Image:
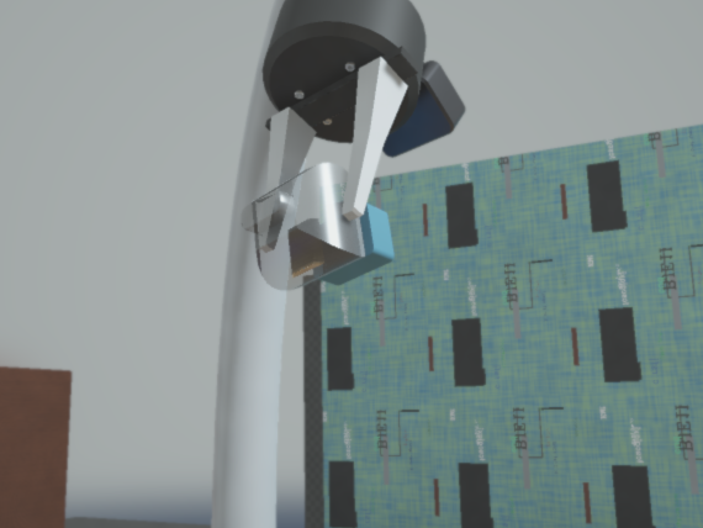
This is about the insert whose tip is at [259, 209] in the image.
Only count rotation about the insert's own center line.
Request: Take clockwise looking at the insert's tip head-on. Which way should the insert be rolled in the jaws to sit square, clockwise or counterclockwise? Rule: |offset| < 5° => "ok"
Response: clockwise

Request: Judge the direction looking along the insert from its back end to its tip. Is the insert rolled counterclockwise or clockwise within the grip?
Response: clockwise

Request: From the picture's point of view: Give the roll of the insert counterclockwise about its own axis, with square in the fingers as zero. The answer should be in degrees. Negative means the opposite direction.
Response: +6

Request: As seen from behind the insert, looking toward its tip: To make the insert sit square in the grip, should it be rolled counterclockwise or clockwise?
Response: counterclockwise
